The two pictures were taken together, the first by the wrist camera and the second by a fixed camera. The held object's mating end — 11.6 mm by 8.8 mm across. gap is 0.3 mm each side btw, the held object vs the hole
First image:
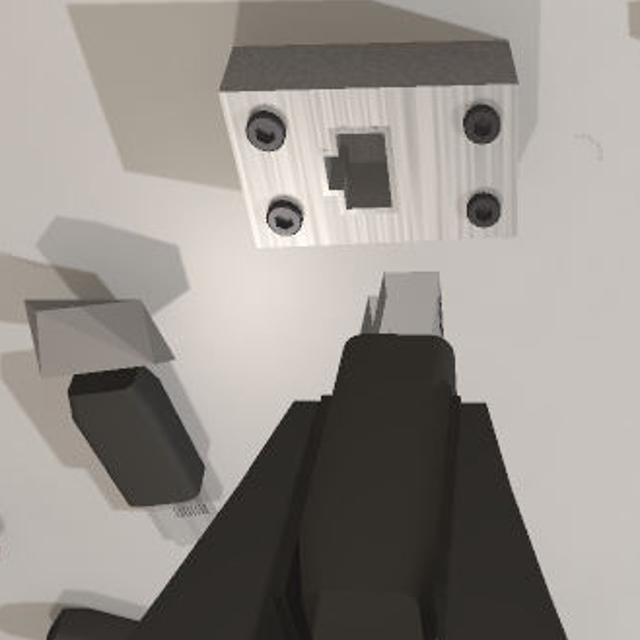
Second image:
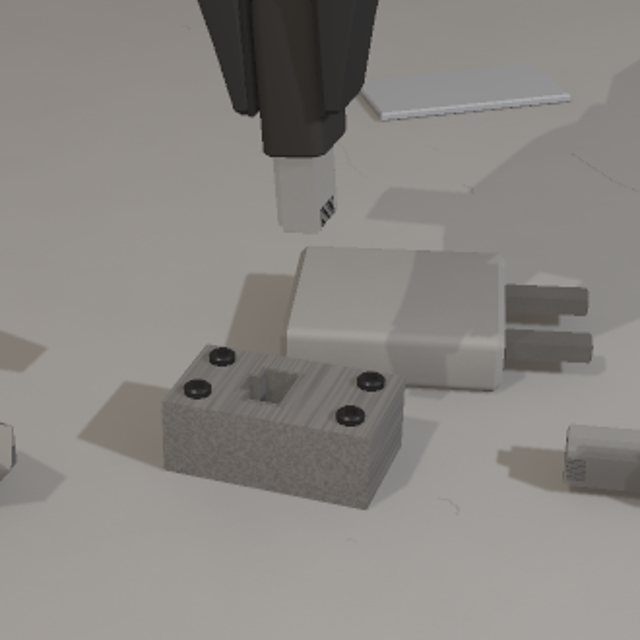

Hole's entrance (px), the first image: x=364, y=172
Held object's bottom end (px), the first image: x=415, y=311
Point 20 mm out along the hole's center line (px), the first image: x=361, y=244
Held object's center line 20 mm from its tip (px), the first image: x=399, y=419
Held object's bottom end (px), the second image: x=310, y=222
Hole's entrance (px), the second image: x=272, y=386
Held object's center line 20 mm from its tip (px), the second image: x=303, y=116
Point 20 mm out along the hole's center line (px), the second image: x=273, y=296
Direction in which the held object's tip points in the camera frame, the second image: [0.14, 0.87, 0.47]
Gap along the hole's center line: 36 mm
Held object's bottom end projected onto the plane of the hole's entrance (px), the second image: x=307, y=392
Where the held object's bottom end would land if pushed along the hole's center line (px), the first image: x=411, y=168
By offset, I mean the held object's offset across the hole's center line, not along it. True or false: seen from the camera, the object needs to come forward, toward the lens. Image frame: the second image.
False
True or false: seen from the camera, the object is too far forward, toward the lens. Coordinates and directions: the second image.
True
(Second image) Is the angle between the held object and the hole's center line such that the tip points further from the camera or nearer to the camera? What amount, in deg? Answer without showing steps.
4° nearer
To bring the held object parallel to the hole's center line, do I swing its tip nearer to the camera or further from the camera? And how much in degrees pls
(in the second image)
4° further
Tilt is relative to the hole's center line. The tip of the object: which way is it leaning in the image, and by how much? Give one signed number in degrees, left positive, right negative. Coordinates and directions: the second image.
-5°
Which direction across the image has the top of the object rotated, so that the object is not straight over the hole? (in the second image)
Left
